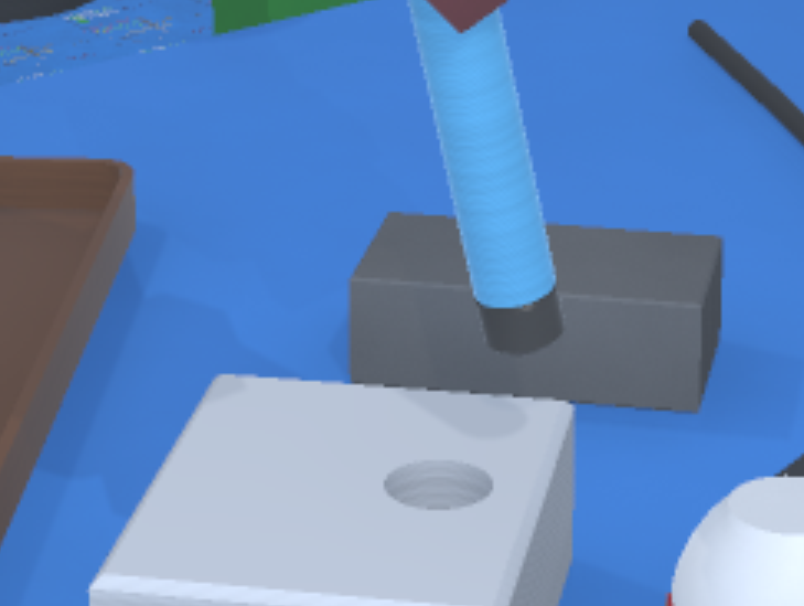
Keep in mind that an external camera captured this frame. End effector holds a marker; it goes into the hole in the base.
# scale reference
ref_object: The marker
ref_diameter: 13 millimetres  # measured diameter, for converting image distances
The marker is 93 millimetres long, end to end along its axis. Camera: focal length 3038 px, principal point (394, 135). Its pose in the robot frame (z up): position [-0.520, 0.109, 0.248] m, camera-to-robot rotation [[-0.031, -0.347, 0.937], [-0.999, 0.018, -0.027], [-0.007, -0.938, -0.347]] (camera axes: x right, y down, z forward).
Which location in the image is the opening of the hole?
(438, 484)
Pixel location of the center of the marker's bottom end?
(525, 336)
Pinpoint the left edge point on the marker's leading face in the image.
(491, 342)
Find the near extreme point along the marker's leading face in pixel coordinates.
(526, 354)
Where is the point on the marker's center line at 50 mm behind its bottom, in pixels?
(464, 54)
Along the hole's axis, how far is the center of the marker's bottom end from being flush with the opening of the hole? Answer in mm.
23 mm
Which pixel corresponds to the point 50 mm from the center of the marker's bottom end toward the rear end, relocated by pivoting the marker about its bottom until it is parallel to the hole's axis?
(528, 34)
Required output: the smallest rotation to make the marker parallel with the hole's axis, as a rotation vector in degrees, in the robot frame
[11, 6, 0]
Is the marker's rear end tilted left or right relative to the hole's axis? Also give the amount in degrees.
Left, 11°
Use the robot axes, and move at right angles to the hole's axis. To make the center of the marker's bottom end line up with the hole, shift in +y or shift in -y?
+y
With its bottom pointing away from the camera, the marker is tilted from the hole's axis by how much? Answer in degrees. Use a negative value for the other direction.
7
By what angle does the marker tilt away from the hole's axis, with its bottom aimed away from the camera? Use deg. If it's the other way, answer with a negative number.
7
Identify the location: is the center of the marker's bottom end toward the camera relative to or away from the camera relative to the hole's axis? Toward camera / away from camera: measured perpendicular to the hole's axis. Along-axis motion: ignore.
Away
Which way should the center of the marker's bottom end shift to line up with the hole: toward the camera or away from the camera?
Toward
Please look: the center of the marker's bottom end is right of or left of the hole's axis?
Right
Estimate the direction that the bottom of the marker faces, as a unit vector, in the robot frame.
[0.10, -0.20, -0.97]
